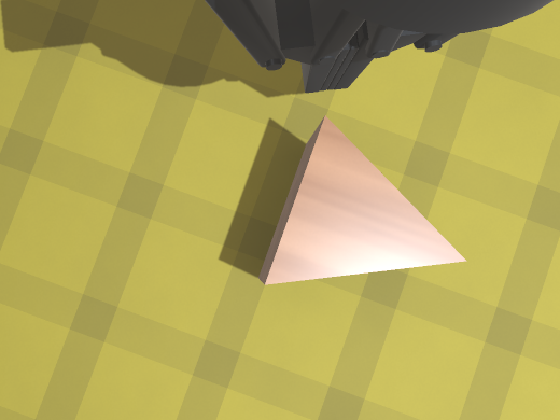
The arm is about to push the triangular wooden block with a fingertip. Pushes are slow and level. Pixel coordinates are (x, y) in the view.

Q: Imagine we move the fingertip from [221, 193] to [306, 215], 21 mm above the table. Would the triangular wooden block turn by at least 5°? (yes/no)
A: no
